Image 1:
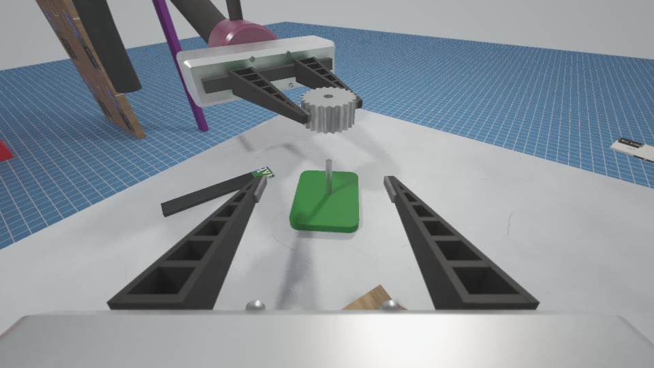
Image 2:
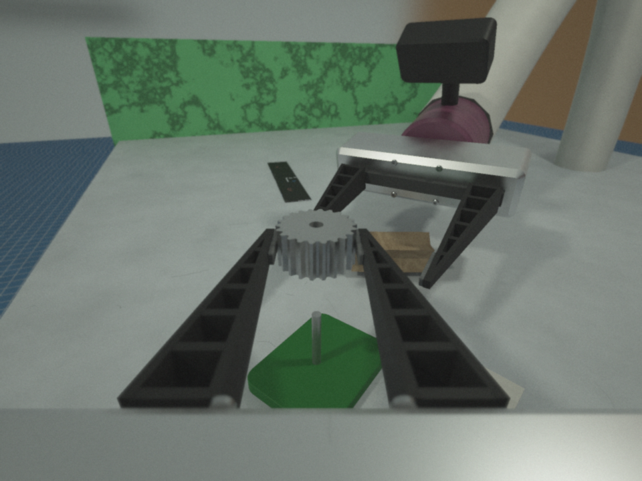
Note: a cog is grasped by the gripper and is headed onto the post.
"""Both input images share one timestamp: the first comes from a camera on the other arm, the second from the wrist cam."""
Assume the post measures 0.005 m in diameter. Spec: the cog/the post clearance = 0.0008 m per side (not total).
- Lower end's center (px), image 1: [328, 121]
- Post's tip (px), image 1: [328, 160]
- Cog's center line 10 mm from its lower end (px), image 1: [328, 107]
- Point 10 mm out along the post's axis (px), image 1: [328, 149]
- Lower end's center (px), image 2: [316, 258]
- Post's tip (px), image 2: [316, 314]
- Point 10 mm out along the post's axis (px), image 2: [316, 298]
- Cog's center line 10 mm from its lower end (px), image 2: [316, 239]
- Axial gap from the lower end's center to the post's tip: 33 mm
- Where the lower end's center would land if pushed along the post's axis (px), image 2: [316, 314]
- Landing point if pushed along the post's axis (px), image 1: [328, 160]
